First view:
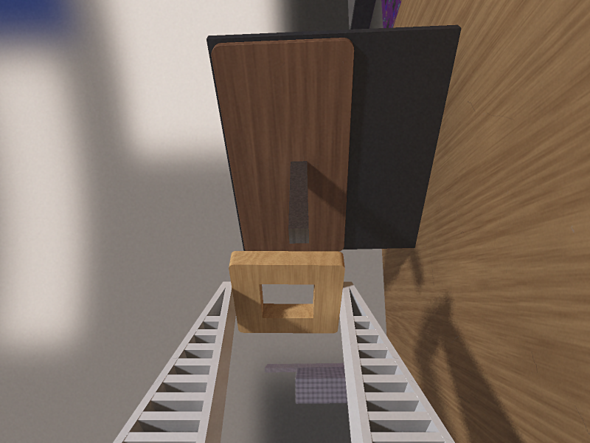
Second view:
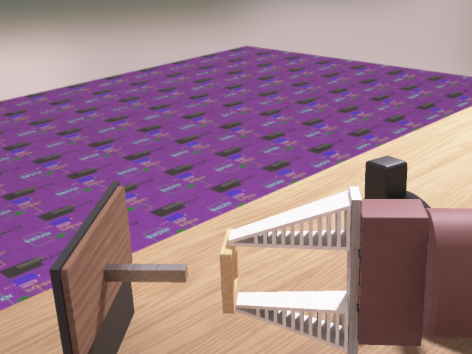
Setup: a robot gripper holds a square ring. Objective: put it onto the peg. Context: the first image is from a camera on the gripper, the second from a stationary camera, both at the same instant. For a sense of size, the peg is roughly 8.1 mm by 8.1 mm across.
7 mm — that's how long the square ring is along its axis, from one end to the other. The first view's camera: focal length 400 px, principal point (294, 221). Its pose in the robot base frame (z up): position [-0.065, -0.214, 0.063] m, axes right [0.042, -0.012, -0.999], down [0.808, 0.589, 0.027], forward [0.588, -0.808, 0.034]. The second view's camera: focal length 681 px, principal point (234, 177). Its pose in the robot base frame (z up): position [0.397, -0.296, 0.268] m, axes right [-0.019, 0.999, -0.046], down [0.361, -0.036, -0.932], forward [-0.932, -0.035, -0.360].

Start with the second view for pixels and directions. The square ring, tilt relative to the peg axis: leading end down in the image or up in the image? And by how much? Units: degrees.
0°
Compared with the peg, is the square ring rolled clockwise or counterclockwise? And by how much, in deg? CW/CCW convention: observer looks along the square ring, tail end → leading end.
clockwise, 2°
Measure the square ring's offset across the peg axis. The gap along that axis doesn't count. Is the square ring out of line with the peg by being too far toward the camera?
Yes
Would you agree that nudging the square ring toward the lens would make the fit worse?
Yes
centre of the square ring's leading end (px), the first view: (287, 287)
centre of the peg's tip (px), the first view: (298, 236)
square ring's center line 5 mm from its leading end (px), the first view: (287, 298)
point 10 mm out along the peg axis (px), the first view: (298, 253)
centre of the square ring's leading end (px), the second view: (224, 270)
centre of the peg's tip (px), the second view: (186, 273)
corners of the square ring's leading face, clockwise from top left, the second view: (226, 228), (229, 283), (222, 314), (219, 254)
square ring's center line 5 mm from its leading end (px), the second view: (233, 270)
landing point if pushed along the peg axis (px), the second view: (185, 269)
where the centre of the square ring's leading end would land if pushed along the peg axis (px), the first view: (289, 242)
